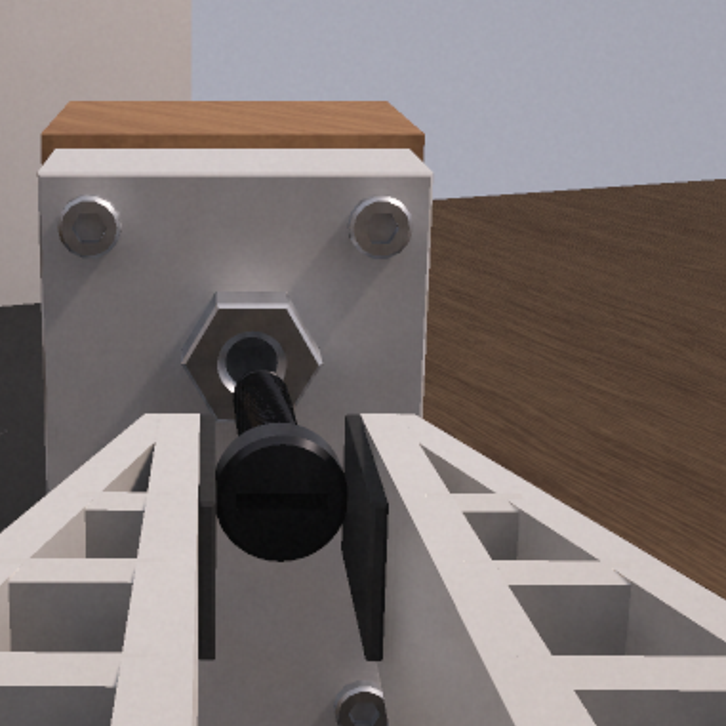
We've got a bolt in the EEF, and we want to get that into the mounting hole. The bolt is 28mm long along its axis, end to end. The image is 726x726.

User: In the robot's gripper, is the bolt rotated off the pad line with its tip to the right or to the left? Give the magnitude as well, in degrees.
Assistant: 1° left
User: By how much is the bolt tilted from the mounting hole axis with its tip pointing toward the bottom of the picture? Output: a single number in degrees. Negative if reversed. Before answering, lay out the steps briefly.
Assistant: Tip at [260, 395]
20 mm back along its center line: [275, 467]
If it were straight, that would be at [269, 472]
The difference has a component of 4.3 px toward the top of the picture
At about 12.52 px/mm, that's 4.3 / 12.52 = 0.3 mm
Its tail end leans asin(0.3 / 20) = 1° that way, so its tip points toward the bottom of the picture
So: 1
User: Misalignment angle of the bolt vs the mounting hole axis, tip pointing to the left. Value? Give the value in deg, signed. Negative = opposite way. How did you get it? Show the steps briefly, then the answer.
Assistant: Tip at [260, 395]
20 mm back along its center line: [275, 467]
If it were straight, that would be at [269, 472]
The difference has a component of 5.7 px to the right
At about 13.27 px/mm, that's 5.7 / 13.27 = 0.4 mm
Its tail end leans asin(0.4 / 20) = 1° that way, so its tip points to the left
So: 1
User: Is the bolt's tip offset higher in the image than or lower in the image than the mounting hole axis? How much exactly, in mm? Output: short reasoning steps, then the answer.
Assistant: Tip at [260, 395], mounting hole at [251, 364]
Gap along the axis ≈ 24.2 mm
Pushed straight in, it lands at [252, 328]
Its miss has a component of 36.4 px toward the top of the picture
Scale that way ≈ 9.29 px/mm
Offset = 36.4 / 9.29 = 3.9 mm
So: 3.9 mm higher
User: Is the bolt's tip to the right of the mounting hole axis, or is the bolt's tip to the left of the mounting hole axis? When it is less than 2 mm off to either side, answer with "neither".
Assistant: neither
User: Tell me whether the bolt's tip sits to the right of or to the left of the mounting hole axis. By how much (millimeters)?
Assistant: 0.0 mm
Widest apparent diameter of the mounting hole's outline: 52 px
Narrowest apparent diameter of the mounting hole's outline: 50 px
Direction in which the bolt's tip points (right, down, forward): [0.00, -0.26, 0.97]
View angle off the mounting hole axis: 16°
